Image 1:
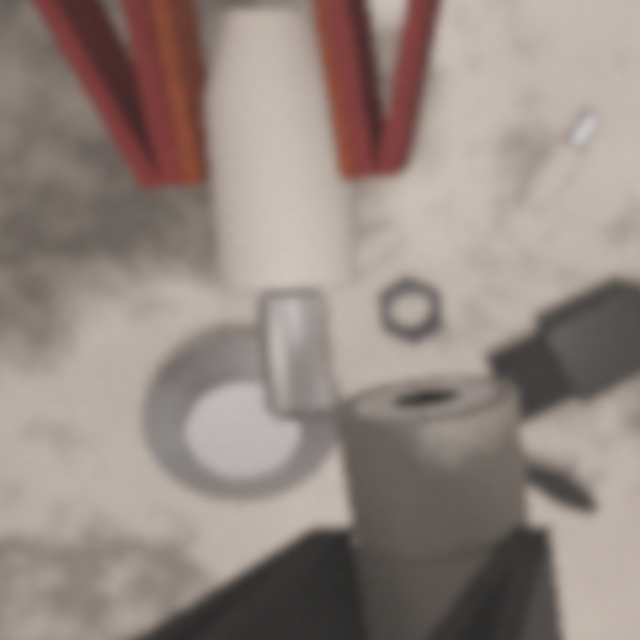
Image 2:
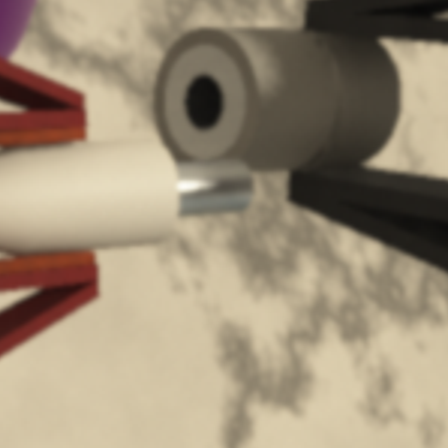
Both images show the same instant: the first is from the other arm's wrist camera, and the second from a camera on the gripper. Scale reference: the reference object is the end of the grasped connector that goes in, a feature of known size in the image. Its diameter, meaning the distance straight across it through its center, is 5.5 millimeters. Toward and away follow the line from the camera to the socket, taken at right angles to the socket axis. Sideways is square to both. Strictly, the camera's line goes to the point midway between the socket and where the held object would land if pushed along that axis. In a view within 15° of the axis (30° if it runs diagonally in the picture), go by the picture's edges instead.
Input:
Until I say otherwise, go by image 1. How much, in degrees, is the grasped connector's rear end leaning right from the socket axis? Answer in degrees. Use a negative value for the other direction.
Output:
4

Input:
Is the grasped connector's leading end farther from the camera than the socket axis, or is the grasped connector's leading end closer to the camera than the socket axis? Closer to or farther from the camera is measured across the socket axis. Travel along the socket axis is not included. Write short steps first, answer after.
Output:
Image 1: tip at (302, 418), socket at (426, 398)
Image 2: tip at (243, 185), socket at (204, 102)
Let g be the gap along the axis, d the offset away from image 1's camera, and s the offset to the right in image 1
s ≈ -10.0 mm
In image 1 it looks -0.4 mm out along the axis: 0.96 g + 0.27 d + 0.01 s = -0.4
In image 2 it looks -3.9 mm out along the axis: 0.7 g + 0.68 d + 0.23 s = -3.9
Solving: g = 0.5 mm, d = -2.9 mm
Final answer: Closer

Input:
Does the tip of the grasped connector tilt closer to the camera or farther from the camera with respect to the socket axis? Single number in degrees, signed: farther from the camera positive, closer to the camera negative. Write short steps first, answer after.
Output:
If it were straight, the grasped connector would be seen about 74° from end-on
It's seen about 86° from end-on
Its rear end leans 86 - 74 = 12° farther from the camera, so its tip points closer to the camera
Final answer: -12

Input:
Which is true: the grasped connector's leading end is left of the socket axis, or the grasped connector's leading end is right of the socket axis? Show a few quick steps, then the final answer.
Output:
Tip at (302, 418), socket at (426, 398)
Gap along the axis ≈ 0.6 mm
Pushed straight in, it lands at (303, 424)
Its miss has a component of 125.4 px left
Scale that way ≈ 12.58 px/mm
Offset = 125.4 / 12.58 = 10.0 mm
Final answer: Left
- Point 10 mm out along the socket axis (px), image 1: (411, 289)
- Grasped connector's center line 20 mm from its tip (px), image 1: (282, 180)
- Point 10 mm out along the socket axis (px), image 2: (133, 104)
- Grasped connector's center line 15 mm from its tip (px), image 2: (116, 194)
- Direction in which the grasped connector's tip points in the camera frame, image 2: [0.88, -0.11, 0.46]
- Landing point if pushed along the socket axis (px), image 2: (247, 185)
